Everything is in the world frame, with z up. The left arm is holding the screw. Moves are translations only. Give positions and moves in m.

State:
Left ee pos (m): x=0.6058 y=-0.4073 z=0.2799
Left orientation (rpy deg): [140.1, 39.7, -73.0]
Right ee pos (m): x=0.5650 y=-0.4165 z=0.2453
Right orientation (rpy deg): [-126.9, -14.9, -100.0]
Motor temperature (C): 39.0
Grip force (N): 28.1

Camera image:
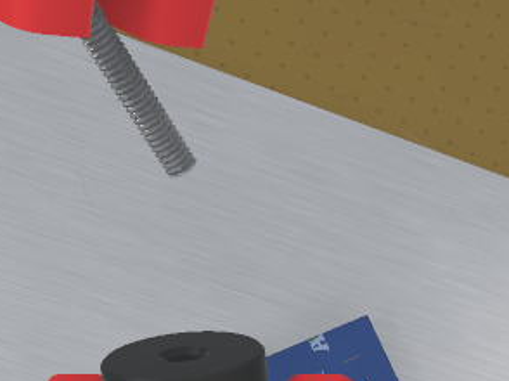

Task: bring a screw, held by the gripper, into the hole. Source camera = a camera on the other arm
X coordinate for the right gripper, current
0.5650 m
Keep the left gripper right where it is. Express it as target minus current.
x=0.0000 y=0.0000 z=0.0000
